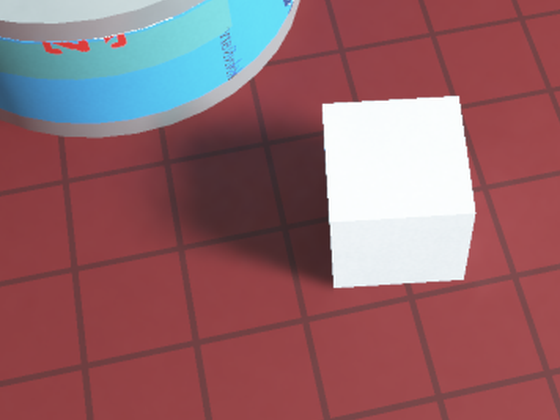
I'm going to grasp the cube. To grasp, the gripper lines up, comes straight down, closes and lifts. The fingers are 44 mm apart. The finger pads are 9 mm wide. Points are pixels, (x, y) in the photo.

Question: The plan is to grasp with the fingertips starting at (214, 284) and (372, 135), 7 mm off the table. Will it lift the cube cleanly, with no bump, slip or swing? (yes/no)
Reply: no
